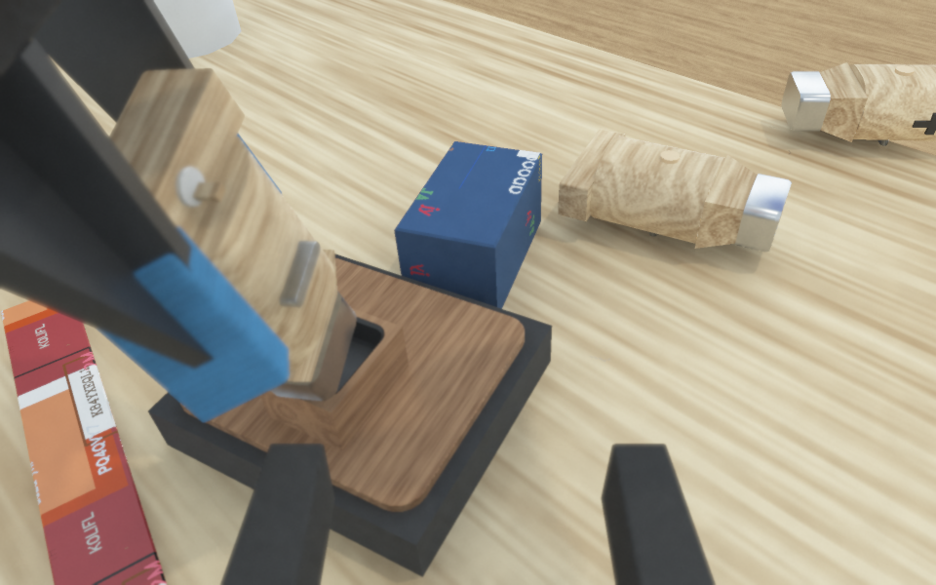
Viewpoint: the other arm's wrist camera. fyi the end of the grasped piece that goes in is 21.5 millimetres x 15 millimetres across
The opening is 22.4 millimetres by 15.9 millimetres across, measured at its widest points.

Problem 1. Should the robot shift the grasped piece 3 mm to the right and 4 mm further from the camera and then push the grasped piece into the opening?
No. Tilt the grasped piece's top 15° to the right and 13° further from the camera, pivoting on its lower end. Turn it 15° clockwise, as seen from its top. Then make that move, and slide it straight in.

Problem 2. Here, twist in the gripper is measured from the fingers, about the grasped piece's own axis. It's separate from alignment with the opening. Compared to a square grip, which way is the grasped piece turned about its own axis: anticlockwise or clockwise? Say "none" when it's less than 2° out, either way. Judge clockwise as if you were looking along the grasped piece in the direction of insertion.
Clockwise

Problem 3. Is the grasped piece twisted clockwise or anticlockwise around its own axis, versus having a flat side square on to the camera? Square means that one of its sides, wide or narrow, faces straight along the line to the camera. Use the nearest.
Anticlockwise

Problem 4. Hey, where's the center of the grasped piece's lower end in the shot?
(316, 353)

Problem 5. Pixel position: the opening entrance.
(330, 351)

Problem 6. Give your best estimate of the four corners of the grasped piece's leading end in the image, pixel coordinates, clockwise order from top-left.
(300, 309), (358, 313), (333, 401), (273, 394)

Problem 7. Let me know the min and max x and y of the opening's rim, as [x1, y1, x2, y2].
[270, 310, 386, 399]

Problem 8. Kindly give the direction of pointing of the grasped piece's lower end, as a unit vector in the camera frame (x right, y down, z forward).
[0.22, 0.48, 0.85]

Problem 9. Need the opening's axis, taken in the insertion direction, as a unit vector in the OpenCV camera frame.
[0.05, 0.73, 0.68]

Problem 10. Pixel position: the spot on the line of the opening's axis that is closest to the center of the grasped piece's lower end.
(325, 336)

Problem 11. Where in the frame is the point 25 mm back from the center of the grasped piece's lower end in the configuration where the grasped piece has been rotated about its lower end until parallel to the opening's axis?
(290, 265)

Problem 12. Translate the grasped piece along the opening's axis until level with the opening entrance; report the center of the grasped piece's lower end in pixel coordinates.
(321, 368)
